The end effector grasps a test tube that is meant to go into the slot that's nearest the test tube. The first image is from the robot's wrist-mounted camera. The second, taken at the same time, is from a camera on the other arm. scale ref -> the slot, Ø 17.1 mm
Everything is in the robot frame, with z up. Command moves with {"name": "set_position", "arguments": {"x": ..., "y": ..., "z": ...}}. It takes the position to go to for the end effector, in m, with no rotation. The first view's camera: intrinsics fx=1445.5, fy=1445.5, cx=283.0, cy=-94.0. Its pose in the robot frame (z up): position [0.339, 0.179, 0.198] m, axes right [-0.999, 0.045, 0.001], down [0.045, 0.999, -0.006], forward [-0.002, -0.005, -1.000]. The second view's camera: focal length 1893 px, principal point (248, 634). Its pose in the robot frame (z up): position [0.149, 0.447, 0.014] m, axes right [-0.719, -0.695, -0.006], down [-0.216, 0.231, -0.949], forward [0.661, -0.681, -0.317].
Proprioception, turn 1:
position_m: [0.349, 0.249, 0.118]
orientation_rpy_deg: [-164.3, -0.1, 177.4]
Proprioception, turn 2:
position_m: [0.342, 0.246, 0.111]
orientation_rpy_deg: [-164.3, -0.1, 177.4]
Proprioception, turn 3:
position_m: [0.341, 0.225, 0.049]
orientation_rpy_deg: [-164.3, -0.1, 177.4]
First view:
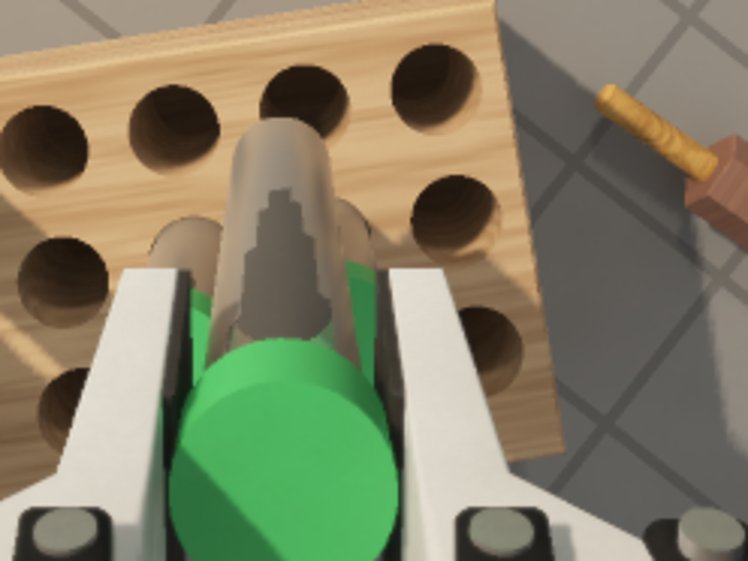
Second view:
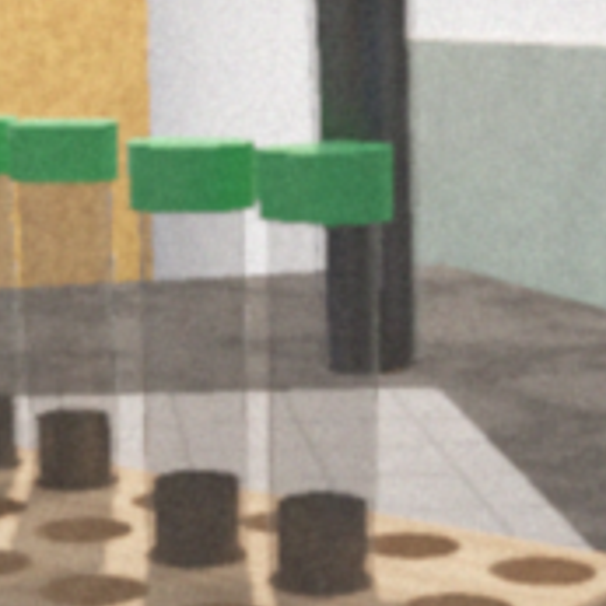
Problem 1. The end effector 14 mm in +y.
{"name": "set_position", "arguments": {"x": 0.341, "y": 0.239, "z": 0.049}}

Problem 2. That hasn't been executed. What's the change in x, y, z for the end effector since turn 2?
[-0.001, -0.021, -0.062]

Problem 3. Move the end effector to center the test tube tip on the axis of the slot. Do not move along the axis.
{"name": "set_position", "arguments": {"x": 0.336, "y": 0.220, "z": 0.049}}
